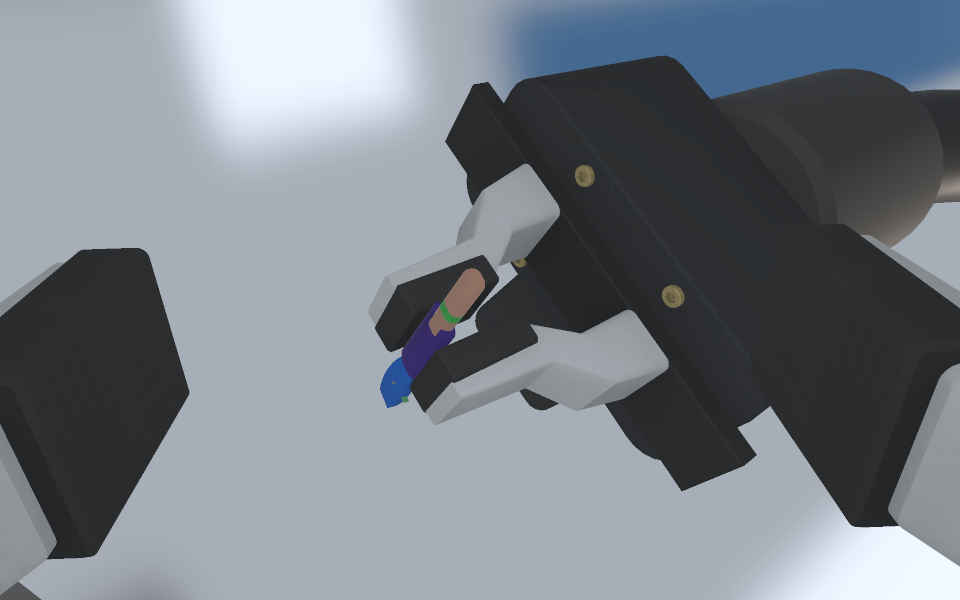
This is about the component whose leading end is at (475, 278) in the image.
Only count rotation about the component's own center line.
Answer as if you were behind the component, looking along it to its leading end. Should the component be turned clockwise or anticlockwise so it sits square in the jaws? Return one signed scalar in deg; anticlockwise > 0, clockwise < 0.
-10
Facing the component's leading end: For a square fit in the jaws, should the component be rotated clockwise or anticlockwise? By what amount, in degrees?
10 deg anticlockwise
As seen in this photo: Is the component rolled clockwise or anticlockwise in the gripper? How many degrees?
10 deg clockwise
